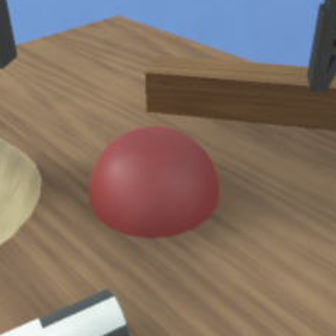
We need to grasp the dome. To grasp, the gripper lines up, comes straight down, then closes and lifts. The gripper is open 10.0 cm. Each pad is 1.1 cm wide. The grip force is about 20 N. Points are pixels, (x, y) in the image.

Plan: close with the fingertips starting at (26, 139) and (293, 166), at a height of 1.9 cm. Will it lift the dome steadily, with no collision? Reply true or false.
false
